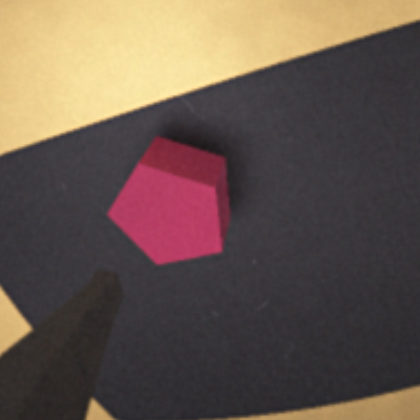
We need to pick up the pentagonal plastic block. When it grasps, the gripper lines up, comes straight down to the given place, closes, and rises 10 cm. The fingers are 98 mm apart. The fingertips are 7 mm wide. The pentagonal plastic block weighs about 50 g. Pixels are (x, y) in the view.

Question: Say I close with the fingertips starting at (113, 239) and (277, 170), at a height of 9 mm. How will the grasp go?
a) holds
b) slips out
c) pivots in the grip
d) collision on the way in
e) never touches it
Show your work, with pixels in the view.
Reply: Way in: clear.
The fingers overlap it by 18 mm from their tips.
Width at the pads: 48 mm
Once gripped, the pads press on it about 20° from head-on.
Weight: about 50 g
Center of mass: (174, 202), 8 mm horizontally from the middle of where it's gripped
The pads can hold that.
Answer: a
